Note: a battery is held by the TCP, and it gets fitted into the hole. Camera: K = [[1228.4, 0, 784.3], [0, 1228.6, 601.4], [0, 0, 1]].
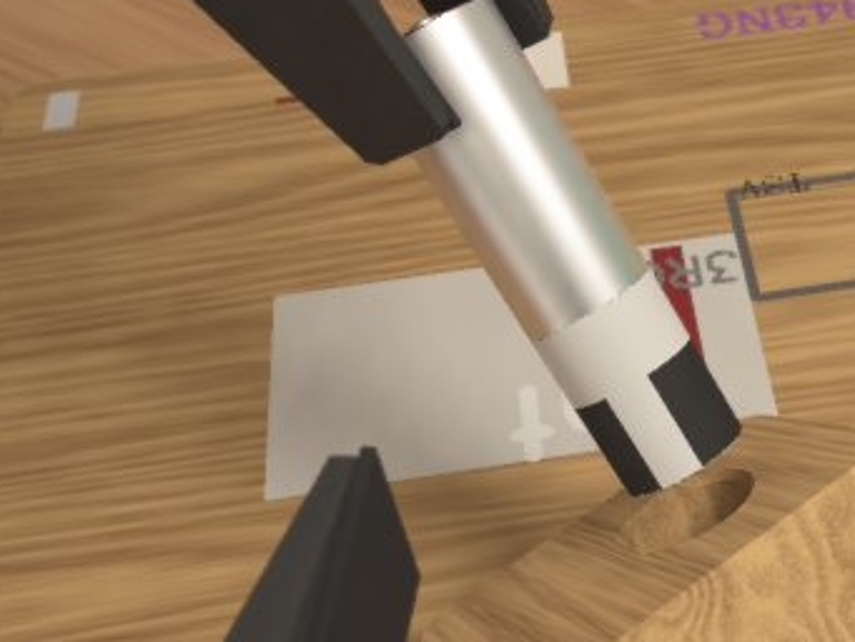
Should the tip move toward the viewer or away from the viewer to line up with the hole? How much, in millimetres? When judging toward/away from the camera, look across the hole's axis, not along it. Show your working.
Tip at [685, 460], hole at [685, 510]
Gap along the axis ≈ 8.8 mm
Pushed straight in, it lands at [708, 506]
Its miss has a component of 8.0 px toward the viewer
Scale that way ≈ 2.23 px/mm
Offset = 8.0 / 2.23 = 3.6 mm
=> 3.6 mm away

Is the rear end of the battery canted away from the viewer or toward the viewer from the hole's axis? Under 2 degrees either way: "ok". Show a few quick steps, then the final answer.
If it were straight, the battery would be seen about 71° from end-on
It's seen about 76° from end-on
Its rear end leans 76 - 71 = 5° away from the viewer, so its tip points toward the viewer
=> away

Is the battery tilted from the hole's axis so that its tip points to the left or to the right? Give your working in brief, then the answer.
Tip at [685, 460]
50 mm back along its center line: [507, 169]
If it were straight, that would be at [531, 157]
The difference has a component of 26.7 px to the left
At about 7.06 px/mm, that's 26.7 / 7.06 = 3.8 mm
Its rear end leans asin(3.8 / 50) = 4° that way, so its tip points to the right
=> right
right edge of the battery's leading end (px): [741, 426]
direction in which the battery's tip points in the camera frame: [0.48, 0.79, 0.37]
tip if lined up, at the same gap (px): [661, 464]
